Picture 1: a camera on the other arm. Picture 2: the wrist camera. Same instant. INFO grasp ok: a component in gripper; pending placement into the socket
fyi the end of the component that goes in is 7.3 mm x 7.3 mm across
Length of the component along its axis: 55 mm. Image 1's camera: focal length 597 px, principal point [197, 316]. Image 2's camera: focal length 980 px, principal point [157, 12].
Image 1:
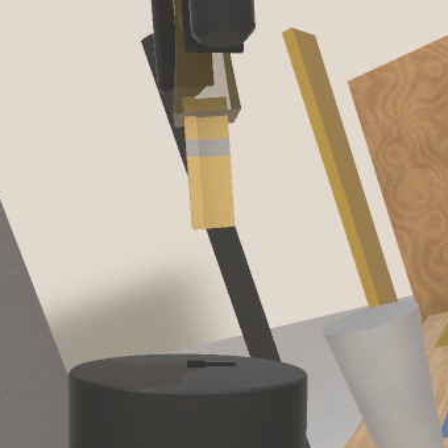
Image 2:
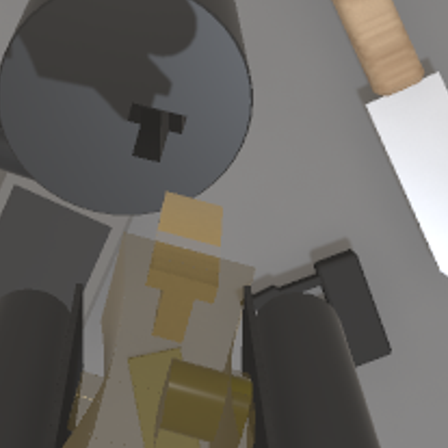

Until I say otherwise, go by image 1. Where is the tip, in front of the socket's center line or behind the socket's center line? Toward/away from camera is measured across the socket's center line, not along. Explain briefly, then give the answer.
Image 1: tip at [213, 227], socket at [211, 364]
Image 2: tip at [187, 224], socket at [152, 134]
Let g be the gap along the axis, d the offset away from image 1's camera, and s the offset to the right in image 1
s ≈ 0.0 mm
In image 1 it looks 23.7 mm out along the axis: 0.99 g + 0.15 d = 23.7
In image 2 it looks 4.8 mm across the axis (right is positive): 0.97 d - 0.24 s = 4.8
Solving: g = 23.2 mm, d = 4.9 mm
Final answer: Behind
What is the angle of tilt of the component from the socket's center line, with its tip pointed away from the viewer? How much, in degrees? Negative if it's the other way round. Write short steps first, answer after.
Tip at [213, 227]
20 mm back along its center line: [204, 108]
If it were straight, that would be at [214, 111]
The difference has a component of 3.4 px toward the viewer
At about 1.64 px/mm, that's 3.4 / 1.64 = 2.1 mm
Its back end leans asin(2.1 / 20) = 6° that way, so its tip points away from the viewer
Final answer: +6
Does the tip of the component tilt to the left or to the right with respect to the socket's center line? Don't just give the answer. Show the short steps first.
Tip at [213, 227]
20 mm back along its center line: [204, 108]
If it were straight, that would be at [214, 111]
The difference has a component of 10.0 px to the left
At about 5.86 px/mm, that's 10.0 / 5.86 = 1.7 mm
Its back end leans asin(1.7 / 20) = 5° that way, so its tip points to the right
Final answer: Right
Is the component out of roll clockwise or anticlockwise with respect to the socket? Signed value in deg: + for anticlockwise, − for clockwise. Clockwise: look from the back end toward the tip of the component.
+1
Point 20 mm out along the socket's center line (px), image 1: [213, 245]
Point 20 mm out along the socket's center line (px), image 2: [149, 201]
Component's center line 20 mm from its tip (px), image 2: [176, 302]
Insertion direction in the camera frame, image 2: [0.01, -0.31, 0.95]
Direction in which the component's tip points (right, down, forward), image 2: [0.09, -0.20, 0.98]
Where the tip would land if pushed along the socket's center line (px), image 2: [185, 143]
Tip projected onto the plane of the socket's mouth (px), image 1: [211, 360]
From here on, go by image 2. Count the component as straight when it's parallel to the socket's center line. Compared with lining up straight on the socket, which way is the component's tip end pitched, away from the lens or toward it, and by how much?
Away from the lens, 6°
